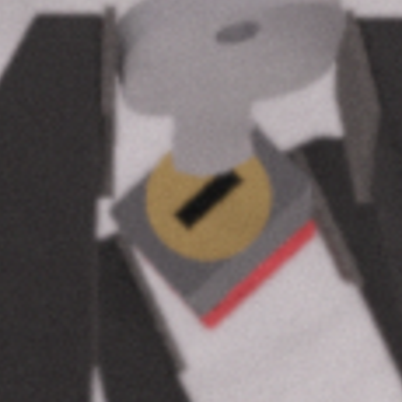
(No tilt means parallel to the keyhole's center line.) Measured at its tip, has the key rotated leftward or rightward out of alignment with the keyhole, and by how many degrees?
Leftward, 8°
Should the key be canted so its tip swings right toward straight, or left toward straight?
Right
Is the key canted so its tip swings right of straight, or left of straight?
Left
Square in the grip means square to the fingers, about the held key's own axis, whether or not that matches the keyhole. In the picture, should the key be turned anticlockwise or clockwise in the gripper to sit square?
clockwise
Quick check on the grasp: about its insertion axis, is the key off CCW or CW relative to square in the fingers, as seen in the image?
CCW
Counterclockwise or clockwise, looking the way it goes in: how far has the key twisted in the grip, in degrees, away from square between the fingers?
counterclockwise, 12 degrees
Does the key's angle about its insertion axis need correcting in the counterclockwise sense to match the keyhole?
Yes.
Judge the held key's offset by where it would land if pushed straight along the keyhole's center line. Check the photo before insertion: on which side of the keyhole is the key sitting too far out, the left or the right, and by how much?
The right, 1.6 mm
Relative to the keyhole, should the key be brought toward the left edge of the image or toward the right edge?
It should be brought toward the left edge.
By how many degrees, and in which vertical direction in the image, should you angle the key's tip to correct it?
10° up
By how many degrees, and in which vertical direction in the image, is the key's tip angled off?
10° down
